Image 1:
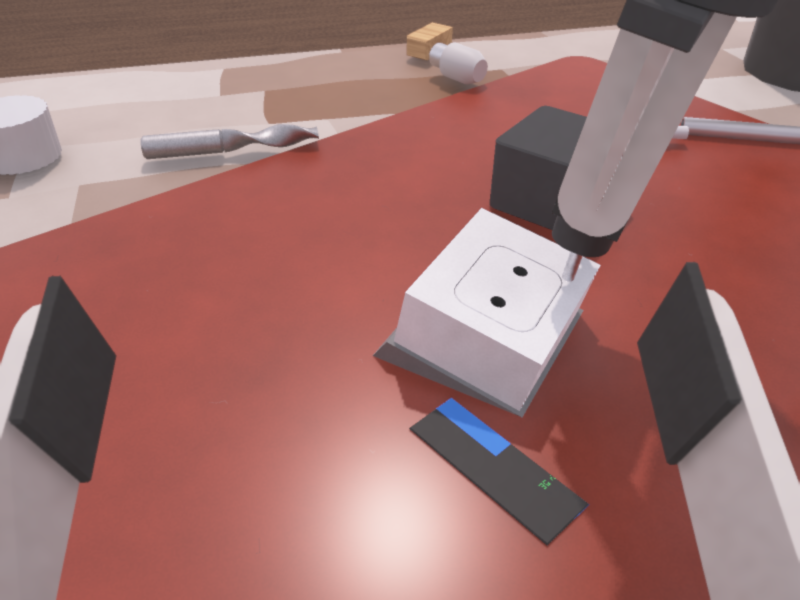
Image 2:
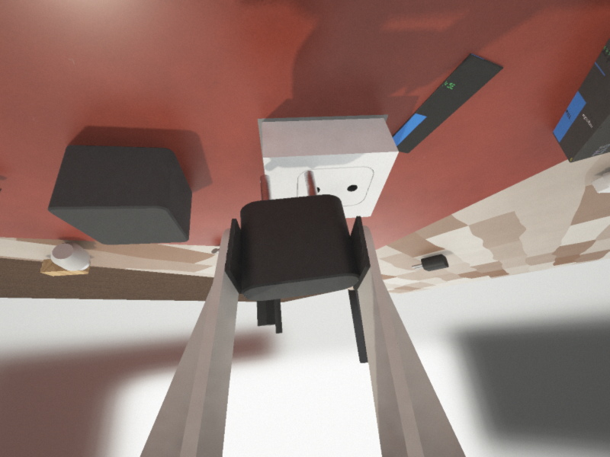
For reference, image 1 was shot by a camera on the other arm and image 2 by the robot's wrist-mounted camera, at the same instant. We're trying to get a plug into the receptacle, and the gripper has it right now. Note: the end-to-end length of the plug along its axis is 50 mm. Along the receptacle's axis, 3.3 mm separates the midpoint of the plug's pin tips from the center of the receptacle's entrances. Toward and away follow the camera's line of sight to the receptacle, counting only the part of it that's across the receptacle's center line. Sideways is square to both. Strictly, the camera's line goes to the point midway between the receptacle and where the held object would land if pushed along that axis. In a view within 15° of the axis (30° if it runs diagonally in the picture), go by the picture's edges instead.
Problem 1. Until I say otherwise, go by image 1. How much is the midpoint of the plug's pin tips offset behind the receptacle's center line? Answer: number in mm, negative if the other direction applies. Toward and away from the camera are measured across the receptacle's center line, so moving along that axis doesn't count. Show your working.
Image 1: tip at (576, 263), receptacle at (509, 286)
Image 2: tip at (287, 175), receptacle at (333, 189)
Let g be the gap along the axis, d the offset away from image 1's camera, and s the offset to the right in image 1
s ≈ 17.7 mm
In image 1 it looks 15.7 mm out along the axis: 0.76 g + 0.65 d - 0.03 s = 15.7
In image 2 it looks -18.2 mm across the axis (right is positive): -0.99 d + 0.15 s = -18.2
Solving: g = 3.3 mm, d = 21.1 mm
=> 21.1

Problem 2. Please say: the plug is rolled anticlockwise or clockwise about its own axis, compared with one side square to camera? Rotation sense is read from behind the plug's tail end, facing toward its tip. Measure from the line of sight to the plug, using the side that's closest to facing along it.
clockwise

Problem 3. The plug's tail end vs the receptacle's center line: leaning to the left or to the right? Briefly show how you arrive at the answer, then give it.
Tip at (576, 263)
10 mm back along its center line: (584, 241)
If it were straight, that would be at (586, 241)
The difference has a component of 2.0 px to the left
At about 3.01 px/mm, that's 2.0 / 3.01 = 0.7 mm
Its tail end leans asin(0.7 / 10) = 4° that way, so its tip points to the right
=> left
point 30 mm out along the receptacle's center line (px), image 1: (536, 216)
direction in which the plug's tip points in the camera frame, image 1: [-0.10, 0.71, 0.70]
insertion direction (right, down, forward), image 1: [-0.16, 0.70, 0.70]
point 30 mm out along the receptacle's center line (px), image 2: (345, 241)
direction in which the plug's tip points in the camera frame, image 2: [-0.14, -0.87, 0.48]
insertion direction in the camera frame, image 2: [-0.11, -0.84, 0.53]
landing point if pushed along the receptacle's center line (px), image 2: (286, 169)
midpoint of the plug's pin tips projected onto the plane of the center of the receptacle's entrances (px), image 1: (573, 269)

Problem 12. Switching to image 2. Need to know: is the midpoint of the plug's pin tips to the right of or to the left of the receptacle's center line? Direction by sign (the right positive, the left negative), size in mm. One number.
-20.2

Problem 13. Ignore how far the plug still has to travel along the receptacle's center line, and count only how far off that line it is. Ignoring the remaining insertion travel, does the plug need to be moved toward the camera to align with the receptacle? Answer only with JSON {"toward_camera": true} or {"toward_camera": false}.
{"toward_camera": false}

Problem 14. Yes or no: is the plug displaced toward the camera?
Yes
